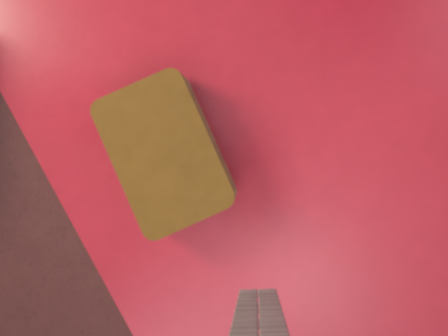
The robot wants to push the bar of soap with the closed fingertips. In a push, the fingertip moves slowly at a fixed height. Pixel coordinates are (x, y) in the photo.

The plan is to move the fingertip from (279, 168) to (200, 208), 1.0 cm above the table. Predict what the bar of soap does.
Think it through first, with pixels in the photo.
In the photo, it goes mostly left.
The center of mass is at (167, 153).
The push's line passes below the center of mass.
Pushing left, below the center of mass, turns it clockwise.
Answer: It slides, and turns clockwise by about 25° (seen from above).
